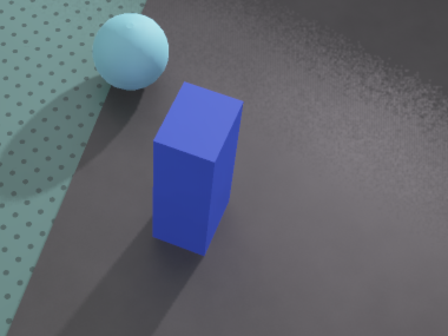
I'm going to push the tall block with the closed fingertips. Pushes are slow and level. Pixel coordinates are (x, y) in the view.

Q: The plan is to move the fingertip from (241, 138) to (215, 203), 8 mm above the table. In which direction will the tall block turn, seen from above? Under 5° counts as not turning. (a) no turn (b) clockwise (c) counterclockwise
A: b
